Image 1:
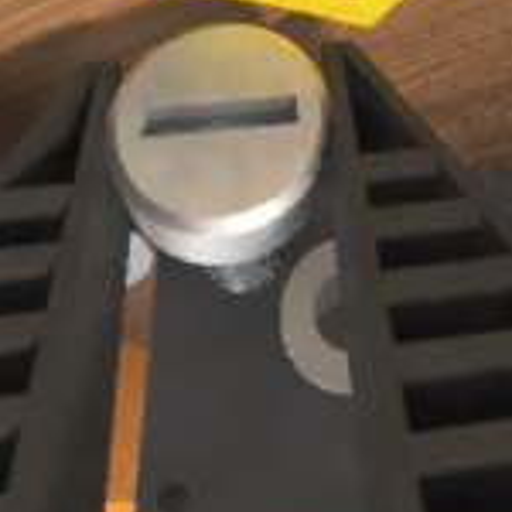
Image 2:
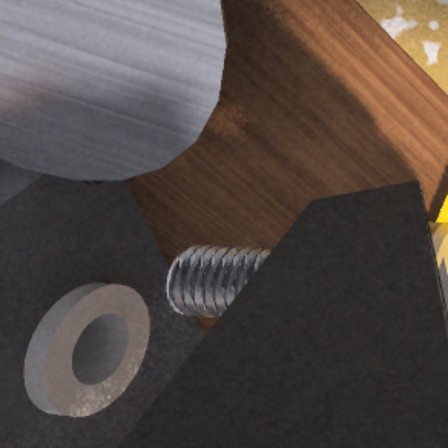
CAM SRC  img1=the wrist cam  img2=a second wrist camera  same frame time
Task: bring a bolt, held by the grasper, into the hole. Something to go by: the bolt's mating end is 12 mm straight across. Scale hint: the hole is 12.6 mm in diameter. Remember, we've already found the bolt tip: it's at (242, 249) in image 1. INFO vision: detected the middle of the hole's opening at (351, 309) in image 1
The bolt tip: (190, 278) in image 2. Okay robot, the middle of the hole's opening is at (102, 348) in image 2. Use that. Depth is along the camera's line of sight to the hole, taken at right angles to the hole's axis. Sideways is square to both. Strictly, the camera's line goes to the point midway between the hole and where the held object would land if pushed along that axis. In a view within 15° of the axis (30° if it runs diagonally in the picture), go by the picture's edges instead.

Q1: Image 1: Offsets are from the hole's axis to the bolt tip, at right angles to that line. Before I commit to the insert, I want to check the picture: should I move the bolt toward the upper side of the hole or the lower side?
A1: Move it toward the lower side in the picture.
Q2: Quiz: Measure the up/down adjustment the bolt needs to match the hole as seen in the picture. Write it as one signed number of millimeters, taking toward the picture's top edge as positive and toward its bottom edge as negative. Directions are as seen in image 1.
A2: -3 mm
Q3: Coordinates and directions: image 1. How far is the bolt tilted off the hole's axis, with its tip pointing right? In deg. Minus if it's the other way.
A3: 0
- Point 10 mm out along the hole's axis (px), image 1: (354, 294)
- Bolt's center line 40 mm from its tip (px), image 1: (223, 138)
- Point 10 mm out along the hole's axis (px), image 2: (147, 353)
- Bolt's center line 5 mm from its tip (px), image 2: (216, 280)
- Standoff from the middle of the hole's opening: 23 mm
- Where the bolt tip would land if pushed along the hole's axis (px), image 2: (77, 269)
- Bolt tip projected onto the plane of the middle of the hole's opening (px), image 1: (249, 290)
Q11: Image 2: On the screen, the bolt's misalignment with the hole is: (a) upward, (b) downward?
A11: (a) upward
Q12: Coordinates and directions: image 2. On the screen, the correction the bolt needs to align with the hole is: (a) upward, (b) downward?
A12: (b) downward
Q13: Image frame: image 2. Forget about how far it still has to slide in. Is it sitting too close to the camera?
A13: Yes
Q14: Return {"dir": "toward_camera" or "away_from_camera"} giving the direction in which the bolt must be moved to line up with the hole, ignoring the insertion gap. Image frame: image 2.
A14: {"dir": "away_from_camera"}
